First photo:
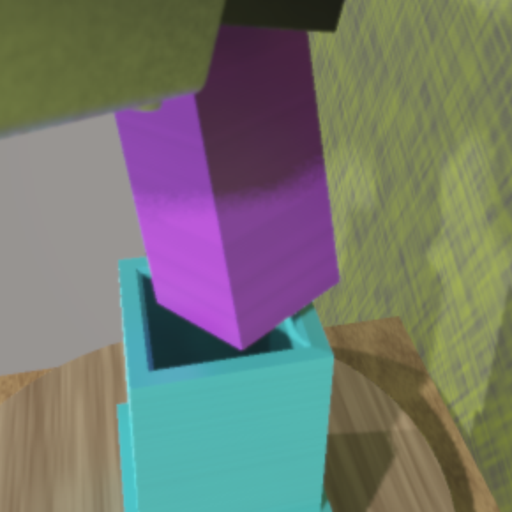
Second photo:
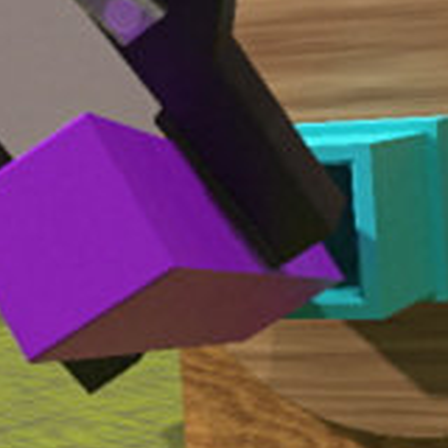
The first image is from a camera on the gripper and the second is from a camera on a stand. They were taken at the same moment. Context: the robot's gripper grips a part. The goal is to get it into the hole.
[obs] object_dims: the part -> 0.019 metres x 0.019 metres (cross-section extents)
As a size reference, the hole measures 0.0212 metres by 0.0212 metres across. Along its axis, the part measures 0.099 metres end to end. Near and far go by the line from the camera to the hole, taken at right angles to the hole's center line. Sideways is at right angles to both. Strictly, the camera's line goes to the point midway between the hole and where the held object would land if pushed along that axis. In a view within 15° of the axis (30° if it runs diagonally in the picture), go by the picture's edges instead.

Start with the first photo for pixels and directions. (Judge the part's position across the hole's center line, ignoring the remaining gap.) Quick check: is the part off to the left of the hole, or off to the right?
It's off to the right.

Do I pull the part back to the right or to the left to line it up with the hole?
left

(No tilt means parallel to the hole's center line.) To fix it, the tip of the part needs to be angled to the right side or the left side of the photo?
It needs to be angled to the left side.

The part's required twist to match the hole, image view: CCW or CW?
CW

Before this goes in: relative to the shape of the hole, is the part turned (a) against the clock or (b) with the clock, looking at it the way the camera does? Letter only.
a

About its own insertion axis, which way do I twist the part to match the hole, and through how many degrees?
Clockwise, through 31 degrees.

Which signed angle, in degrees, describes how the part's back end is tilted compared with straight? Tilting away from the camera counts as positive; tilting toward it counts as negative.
+7°

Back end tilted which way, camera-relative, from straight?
Away from the camera.

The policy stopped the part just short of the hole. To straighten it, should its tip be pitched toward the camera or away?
Its tip should be pitched away from the camera.

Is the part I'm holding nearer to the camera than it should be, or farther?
It's nearer than it should be.
